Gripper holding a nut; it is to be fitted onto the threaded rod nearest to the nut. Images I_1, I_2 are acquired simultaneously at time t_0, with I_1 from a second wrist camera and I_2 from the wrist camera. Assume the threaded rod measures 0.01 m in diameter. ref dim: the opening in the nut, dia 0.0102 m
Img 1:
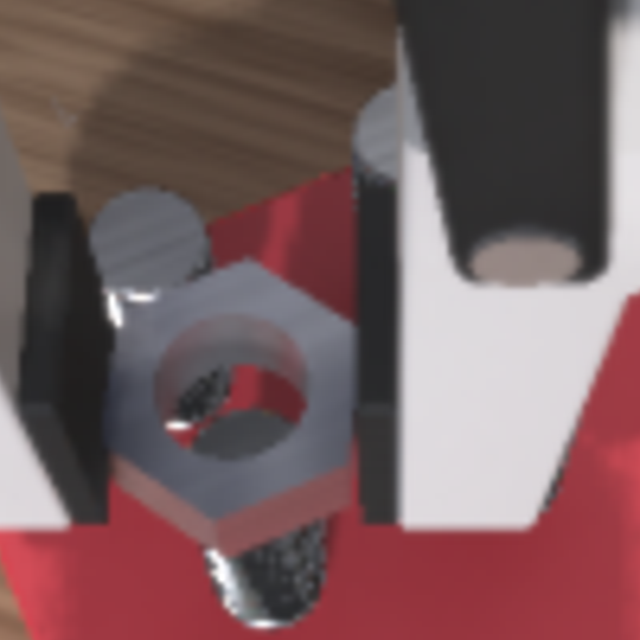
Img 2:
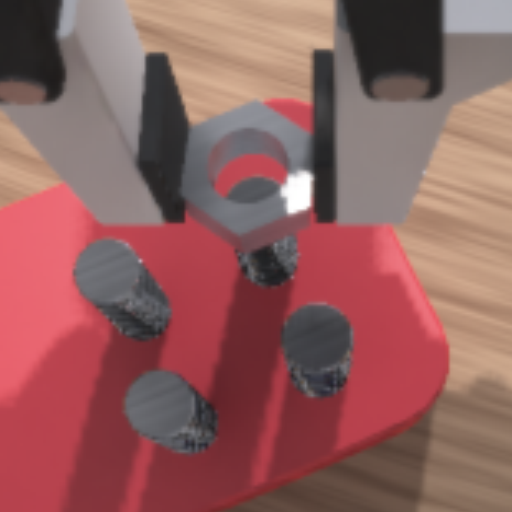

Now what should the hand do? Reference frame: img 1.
It's lined up and straight, so guide it straight on.
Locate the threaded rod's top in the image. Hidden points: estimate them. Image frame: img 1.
[248, 468]
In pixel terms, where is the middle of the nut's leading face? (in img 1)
[241, 433]
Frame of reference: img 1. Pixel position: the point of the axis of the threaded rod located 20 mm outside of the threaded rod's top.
[227, 357]
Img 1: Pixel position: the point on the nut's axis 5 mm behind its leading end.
[235, 406]
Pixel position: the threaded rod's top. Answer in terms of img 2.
[256, 207]
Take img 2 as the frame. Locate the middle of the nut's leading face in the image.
[253, 189]
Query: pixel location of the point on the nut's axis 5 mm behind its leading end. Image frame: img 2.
[250, 175]
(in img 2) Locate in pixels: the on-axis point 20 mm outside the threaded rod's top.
[243, 152]
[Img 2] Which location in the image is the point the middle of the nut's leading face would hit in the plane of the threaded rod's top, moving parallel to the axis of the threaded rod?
[257, 206]
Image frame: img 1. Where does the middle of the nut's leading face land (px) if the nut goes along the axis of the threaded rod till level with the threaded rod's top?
[248, 468]
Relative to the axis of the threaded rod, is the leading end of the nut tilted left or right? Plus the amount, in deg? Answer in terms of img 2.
0°
